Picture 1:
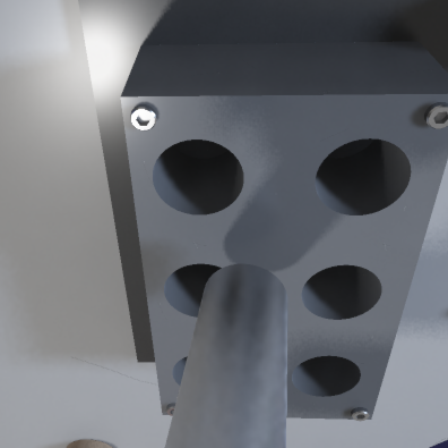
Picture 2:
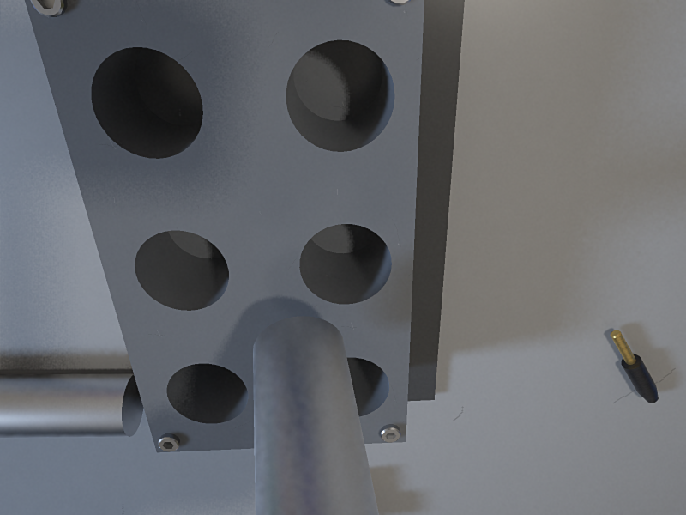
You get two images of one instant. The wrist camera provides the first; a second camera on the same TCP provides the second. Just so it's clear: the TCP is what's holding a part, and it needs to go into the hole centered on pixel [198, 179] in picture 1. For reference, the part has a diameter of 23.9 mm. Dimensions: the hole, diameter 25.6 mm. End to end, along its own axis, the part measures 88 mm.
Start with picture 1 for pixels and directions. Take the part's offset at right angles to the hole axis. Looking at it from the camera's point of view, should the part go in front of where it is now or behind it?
front

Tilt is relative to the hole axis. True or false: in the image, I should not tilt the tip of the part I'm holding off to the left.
False

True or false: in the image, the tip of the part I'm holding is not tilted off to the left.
True

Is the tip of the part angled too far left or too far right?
Too far right

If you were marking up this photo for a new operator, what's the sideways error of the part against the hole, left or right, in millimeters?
Right, 13.7 mm

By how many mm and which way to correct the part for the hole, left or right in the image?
13.7 mm left

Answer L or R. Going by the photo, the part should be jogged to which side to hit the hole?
L

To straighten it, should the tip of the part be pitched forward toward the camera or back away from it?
The tip should be pitched forward toward the camera.

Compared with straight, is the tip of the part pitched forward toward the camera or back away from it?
The tip is pitched back away from the camera.

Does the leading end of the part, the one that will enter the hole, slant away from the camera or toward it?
away
